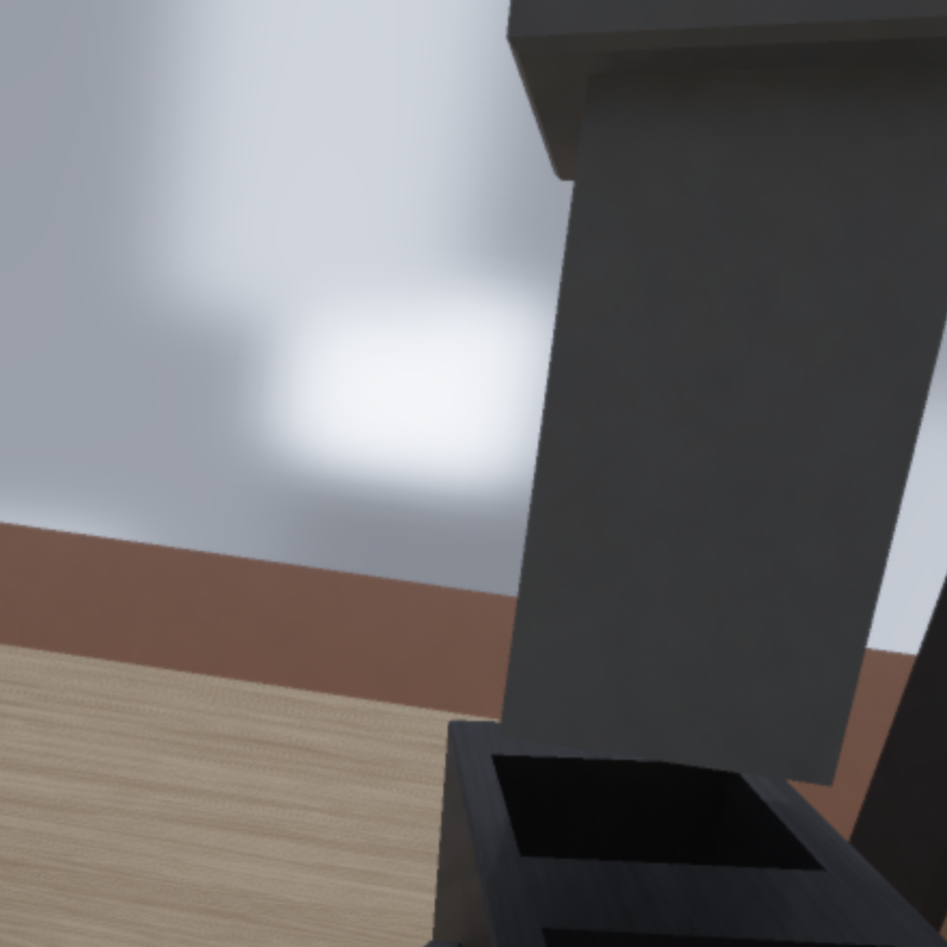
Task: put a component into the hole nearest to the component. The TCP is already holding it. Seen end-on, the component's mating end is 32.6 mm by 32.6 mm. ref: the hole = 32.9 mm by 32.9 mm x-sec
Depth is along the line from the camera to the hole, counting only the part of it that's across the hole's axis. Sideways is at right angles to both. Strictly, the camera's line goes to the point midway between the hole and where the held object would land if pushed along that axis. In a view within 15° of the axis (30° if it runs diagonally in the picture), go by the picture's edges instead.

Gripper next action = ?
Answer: Swing the component's back end 4 degrees toward the camera, pivoting on its leading end. Turn it 14 degrees counterclockwise, as seen from its back end. Shift the component 0.9 mm left and 3.8 mm away from the camera. Then guide it straight in.

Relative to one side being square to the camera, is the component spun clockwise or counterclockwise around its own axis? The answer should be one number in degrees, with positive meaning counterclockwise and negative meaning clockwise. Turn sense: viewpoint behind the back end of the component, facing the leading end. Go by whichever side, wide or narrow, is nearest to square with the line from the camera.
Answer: 2

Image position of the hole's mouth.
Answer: (637, 805)

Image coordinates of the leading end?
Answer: (657, 724)

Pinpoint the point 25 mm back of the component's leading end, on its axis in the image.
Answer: (698, 503)

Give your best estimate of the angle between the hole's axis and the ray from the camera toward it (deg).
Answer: 68

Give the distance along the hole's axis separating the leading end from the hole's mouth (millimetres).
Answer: 12.0

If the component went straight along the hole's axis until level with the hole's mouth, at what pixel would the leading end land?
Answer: (643, 817)
